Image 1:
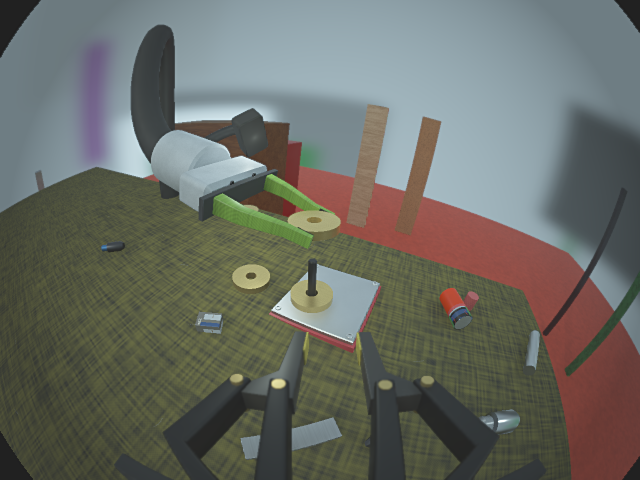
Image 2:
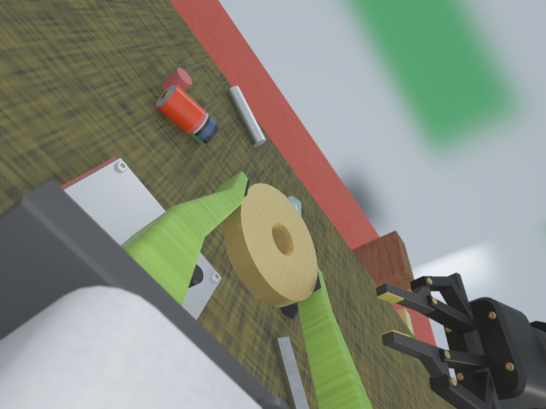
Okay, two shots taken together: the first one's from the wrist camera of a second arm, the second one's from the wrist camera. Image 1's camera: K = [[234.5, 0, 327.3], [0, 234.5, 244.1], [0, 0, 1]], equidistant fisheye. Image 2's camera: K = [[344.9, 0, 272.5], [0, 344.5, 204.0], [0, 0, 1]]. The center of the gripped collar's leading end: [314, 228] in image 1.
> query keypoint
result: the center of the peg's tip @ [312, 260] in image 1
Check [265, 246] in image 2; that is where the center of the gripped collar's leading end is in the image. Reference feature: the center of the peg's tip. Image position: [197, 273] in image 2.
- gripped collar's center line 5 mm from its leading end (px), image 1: [314, 223]
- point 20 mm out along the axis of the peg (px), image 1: [313, 242]
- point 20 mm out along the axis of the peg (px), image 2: [230, 257]
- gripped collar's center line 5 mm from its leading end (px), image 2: [275, 242]
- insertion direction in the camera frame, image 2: [-0.77, 0.41, 0.48]
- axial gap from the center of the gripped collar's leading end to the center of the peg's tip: 36 mm
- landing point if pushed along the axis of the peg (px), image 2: [203, 275]
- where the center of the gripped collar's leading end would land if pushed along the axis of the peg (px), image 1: [312, 262]

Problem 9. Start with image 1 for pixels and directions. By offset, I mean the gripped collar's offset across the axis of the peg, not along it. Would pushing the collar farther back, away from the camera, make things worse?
No
